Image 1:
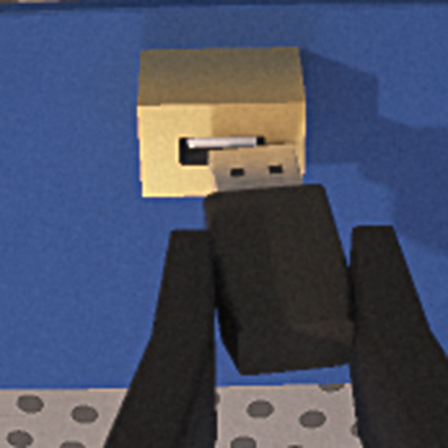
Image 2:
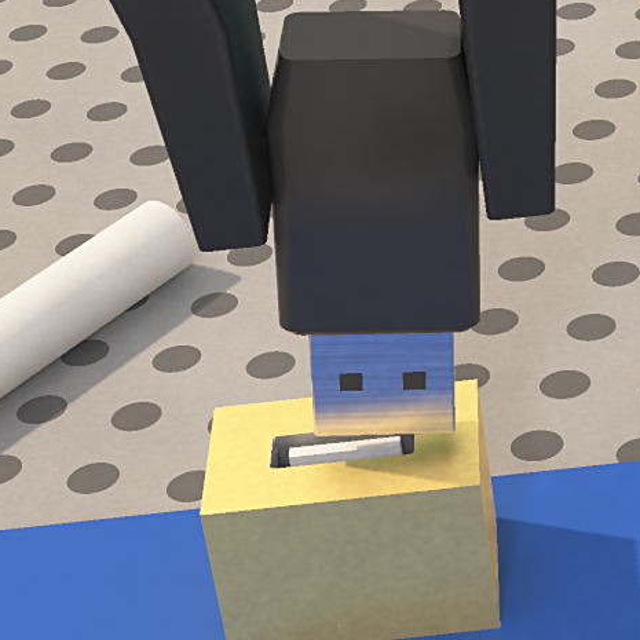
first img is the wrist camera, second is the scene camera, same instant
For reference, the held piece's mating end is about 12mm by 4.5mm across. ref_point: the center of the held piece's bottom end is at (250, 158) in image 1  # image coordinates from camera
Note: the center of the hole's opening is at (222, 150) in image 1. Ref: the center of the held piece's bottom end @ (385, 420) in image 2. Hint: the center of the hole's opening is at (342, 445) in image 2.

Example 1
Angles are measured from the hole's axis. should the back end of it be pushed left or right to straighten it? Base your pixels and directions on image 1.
left
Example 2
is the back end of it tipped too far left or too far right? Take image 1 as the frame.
right
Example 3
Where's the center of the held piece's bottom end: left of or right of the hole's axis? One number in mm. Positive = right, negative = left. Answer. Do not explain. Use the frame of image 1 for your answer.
3.9
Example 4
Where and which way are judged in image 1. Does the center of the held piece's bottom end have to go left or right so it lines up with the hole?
Left
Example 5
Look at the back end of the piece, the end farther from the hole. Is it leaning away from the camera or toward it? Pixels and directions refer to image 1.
Away
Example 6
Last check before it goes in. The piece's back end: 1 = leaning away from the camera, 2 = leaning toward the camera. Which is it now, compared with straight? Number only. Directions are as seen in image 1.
1
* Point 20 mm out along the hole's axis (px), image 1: (225, 240)
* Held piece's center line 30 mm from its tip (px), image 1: (285, 306)
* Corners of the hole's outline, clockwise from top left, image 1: (178, 137), (266, 135), (265, 163), (179, 165)
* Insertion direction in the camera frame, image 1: [-0.02, -0.64, 0.77]
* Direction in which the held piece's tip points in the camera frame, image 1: [-0.12, -0.66, 0.74]
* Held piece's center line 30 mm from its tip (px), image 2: (374, 114)
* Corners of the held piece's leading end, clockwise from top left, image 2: (315, 406), (455, 403), (455, 434), (313, 438)
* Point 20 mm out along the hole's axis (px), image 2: (308, 245)
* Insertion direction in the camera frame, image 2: [0.10, 0.87, 0.48]
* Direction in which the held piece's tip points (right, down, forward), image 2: [-0.01, 0.86, 0.51]
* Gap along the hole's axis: 2.0 mm
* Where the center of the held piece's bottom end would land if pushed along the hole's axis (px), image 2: (388, 440)
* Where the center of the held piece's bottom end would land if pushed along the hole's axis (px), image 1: (249, 150)
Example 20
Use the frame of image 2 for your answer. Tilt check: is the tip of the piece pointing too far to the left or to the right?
left
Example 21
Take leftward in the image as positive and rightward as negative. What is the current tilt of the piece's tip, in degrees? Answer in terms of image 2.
5.8°
